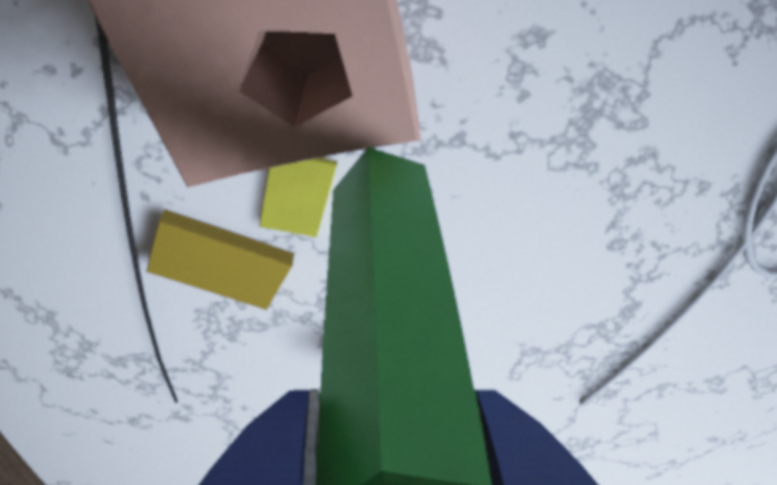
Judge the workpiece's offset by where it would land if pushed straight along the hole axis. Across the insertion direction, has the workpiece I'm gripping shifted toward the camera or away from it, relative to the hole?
It has shifted away from the camera.
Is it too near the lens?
No
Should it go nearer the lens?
Yes
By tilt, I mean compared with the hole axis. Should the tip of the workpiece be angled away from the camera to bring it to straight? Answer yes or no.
no
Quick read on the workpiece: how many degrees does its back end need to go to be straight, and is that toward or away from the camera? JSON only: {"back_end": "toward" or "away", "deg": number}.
{"back_end": "away", "deg": 8}
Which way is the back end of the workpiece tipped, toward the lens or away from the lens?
Toward the lens
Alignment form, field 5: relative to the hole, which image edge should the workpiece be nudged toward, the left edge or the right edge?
Left edge
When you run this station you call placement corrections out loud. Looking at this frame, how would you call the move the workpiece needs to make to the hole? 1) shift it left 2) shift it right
1
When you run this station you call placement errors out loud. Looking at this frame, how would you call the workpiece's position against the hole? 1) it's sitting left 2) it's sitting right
2
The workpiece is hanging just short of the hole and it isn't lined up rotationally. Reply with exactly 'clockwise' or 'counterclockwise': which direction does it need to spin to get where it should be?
counterclockwise
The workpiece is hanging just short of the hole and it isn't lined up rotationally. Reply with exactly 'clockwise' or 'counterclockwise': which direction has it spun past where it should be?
clockwise
